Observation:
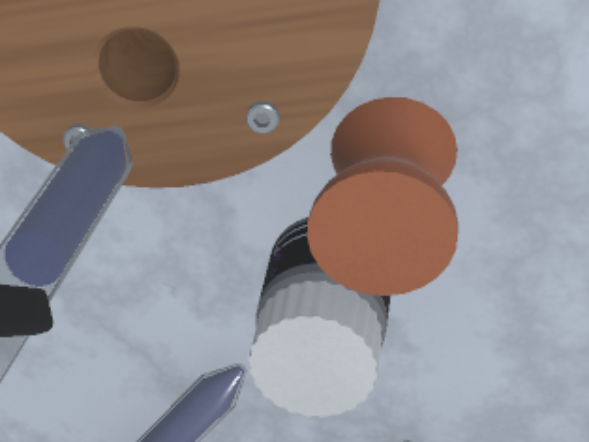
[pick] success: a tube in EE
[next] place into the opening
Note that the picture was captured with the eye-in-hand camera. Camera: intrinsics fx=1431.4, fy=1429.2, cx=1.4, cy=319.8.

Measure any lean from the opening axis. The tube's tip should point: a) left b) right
a

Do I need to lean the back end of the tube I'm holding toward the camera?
No.

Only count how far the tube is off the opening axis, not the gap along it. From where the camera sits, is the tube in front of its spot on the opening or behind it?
behind

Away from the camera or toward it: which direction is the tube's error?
Away from the camera.

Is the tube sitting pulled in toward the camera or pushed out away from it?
Pushed out away from the camera, 5 mm.
